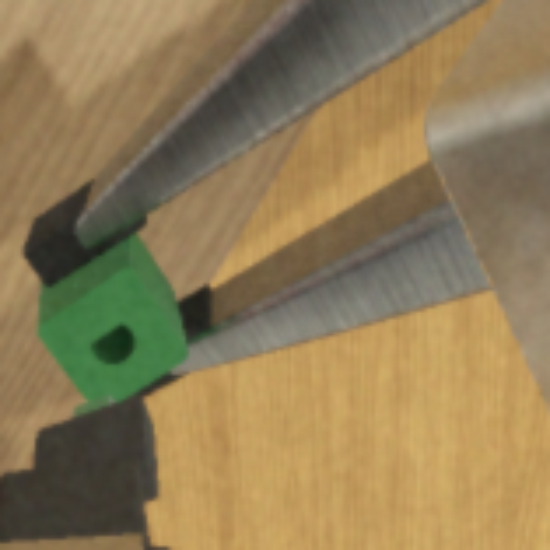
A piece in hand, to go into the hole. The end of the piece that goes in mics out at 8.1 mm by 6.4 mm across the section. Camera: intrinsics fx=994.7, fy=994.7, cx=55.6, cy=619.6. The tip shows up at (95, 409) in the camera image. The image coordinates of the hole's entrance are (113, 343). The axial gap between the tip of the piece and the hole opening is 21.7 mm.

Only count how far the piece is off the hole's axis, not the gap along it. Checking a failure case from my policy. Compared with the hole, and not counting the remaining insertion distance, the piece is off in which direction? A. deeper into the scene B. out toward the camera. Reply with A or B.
A
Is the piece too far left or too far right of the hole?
left
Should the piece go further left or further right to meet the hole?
right
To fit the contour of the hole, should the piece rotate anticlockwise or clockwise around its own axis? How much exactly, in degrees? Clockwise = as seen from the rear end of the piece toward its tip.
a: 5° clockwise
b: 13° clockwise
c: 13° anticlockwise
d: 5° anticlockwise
c
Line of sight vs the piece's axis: 27°
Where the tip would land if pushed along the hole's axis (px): (93, 357)
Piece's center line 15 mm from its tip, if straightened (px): (97, 451)
